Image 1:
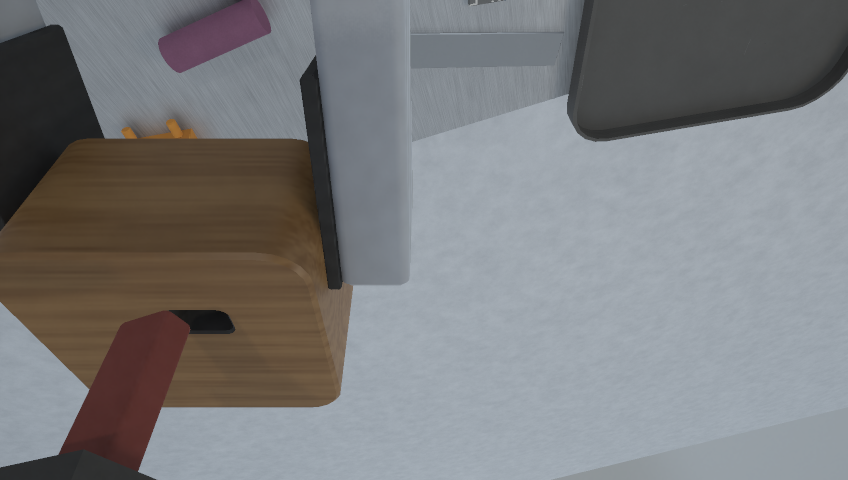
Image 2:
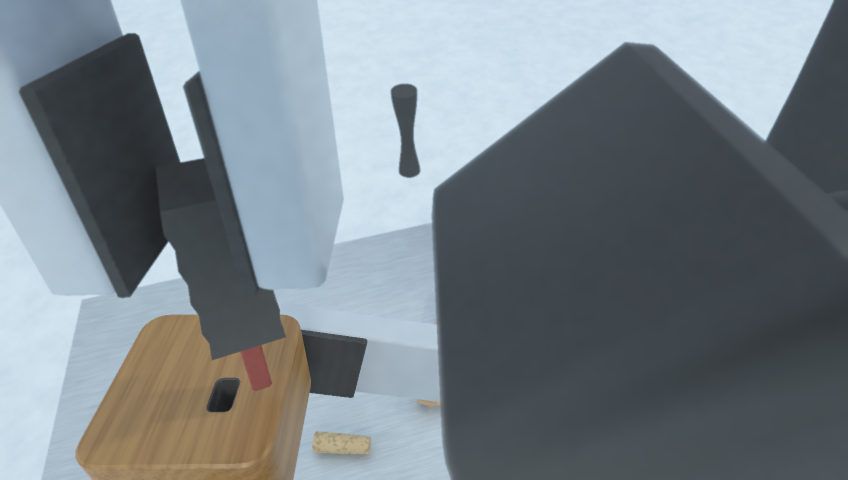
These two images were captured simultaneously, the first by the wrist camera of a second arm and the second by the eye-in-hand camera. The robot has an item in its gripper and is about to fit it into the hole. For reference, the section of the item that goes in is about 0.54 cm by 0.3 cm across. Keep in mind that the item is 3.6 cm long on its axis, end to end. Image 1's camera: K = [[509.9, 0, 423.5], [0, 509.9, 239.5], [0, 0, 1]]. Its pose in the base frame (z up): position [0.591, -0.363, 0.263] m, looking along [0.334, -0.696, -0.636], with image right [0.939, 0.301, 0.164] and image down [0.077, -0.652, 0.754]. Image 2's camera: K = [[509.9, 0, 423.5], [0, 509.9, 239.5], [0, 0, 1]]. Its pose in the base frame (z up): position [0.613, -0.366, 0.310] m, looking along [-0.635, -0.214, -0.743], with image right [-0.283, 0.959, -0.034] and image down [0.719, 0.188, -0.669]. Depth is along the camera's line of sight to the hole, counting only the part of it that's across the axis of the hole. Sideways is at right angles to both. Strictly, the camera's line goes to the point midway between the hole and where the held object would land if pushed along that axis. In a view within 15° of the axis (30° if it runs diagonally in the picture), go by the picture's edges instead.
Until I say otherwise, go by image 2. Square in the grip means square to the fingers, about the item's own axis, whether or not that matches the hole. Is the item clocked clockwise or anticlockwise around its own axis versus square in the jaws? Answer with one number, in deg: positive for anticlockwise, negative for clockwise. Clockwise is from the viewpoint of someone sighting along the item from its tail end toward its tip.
24
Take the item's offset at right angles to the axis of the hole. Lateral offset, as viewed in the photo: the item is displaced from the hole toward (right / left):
Right
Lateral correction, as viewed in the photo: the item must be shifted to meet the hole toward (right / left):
Left
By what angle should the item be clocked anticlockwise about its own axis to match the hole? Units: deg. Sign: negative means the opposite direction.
-24
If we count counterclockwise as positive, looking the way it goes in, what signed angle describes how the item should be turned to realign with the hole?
-24°
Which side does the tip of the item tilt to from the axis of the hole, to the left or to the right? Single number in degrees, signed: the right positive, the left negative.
0
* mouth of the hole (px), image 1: (199, 322)
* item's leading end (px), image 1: (156, 325)
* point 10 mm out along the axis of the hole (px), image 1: (164, 420)
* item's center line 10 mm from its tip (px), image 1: (104, 446)
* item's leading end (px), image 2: (259, 376)
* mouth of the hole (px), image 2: (223, 394)
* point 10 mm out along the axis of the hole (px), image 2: (208, 355)
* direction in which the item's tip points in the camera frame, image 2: [-0.02, 0.78, 0.62]
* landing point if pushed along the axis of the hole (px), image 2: (265, 394)
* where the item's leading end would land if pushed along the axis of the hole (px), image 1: (175, 279)
